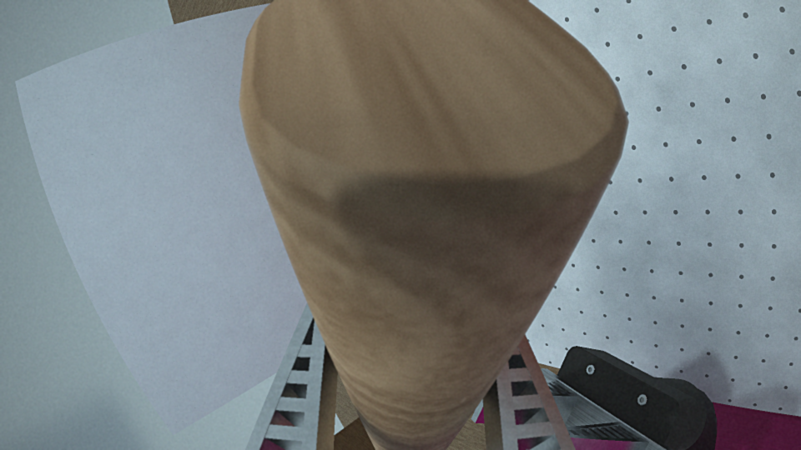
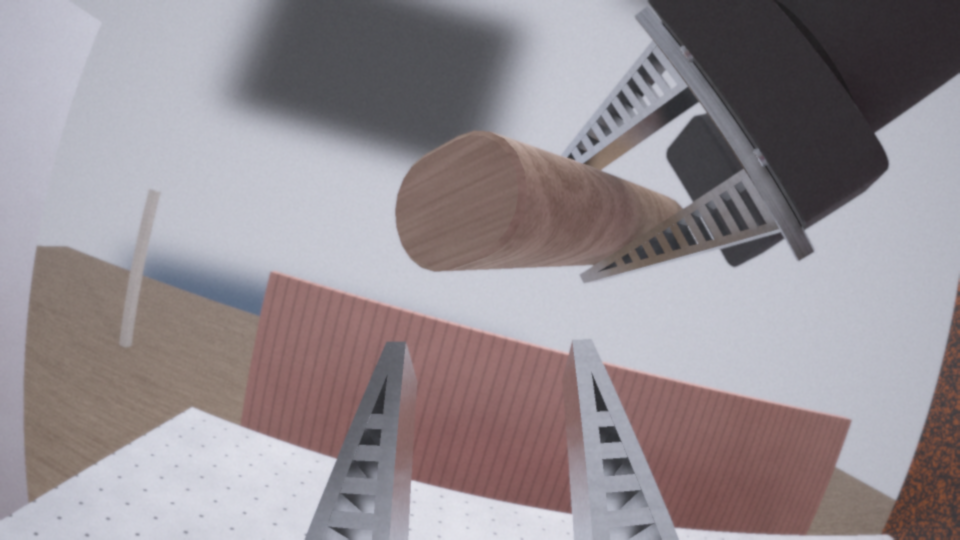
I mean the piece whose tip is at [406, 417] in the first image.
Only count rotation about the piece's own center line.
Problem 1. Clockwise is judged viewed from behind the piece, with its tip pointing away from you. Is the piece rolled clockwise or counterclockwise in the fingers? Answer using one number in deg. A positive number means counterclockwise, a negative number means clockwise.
15
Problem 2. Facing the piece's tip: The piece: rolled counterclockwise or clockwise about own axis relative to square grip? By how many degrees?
clockwise, 15°
